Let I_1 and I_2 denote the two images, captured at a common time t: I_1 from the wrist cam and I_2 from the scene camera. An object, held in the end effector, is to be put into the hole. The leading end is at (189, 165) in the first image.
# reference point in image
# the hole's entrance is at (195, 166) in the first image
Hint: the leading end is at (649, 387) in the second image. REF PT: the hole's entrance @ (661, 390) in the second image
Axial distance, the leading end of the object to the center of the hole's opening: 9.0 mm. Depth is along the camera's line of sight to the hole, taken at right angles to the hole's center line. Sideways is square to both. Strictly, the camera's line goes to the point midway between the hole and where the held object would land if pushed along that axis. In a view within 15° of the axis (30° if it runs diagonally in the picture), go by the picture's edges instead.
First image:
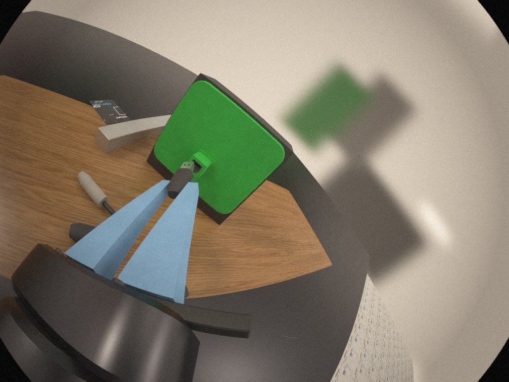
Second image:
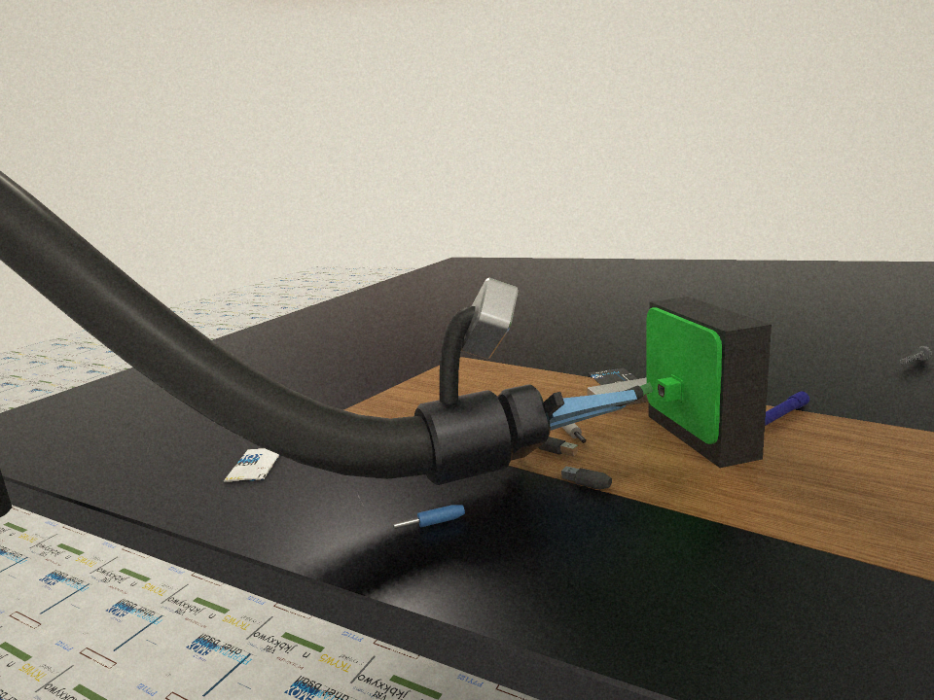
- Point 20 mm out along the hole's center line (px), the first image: (183, 175)
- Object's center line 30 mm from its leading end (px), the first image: (177, 188)
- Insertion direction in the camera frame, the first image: [0.14, -0.42, 0.90]
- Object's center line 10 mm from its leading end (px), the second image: (640, 391)
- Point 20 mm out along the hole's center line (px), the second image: (638, 394)
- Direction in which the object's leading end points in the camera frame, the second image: [0.87, -0.27, 0.41]
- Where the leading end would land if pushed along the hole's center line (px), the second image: (659, 386)
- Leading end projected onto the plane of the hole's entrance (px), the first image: (194, 162)

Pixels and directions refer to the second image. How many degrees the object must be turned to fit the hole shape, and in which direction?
37° clockwise

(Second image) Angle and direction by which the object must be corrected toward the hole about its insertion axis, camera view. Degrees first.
37° clockwise

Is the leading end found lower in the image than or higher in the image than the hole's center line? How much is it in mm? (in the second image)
Higher, 4 mm

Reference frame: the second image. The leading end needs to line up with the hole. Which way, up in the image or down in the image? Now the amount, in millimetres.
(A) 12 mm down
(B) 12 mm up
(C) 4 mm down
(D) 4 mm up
C

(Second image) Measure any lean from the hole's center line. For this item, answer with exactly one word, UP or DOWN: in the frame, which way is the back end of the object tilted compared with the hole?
DOWN

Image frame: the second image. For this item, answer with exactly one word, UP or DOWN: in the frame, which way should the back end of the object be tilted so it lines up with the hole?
UP

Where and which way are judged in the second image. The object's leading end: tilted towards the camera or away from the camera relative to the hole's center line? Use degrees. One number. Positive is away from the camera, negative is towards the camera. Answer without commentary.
11

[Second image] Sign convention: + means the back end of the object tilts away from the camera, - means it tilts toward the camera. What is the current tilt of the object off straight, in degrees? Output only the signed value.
-11

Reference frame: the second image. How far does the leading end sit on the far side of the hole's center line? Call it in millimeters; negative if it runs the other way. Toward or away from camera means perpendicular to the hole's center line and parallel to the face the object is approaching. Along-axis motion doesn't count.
1
